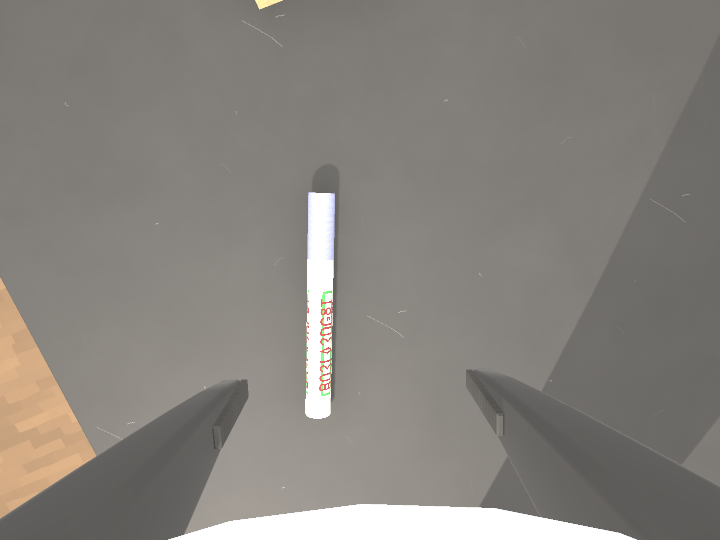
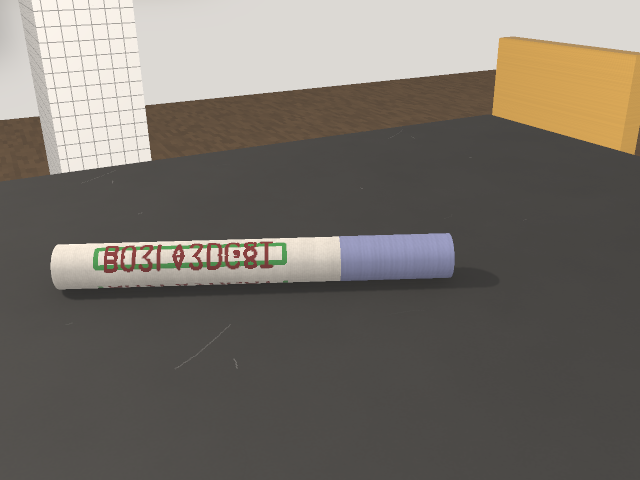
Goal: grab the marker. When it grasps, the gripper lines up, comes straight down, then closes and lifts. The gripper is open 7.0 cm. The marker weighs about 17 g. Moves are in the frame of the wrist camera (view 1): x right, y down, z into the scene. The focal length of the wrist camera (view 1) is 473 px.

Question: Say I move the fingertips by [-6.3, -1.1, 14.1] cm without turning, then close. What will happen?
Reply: A finger hits the marker on the way in.

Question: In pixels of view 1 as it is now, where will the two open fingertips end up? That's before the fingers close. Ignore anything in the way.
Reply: [199, 313] and [312, 308]
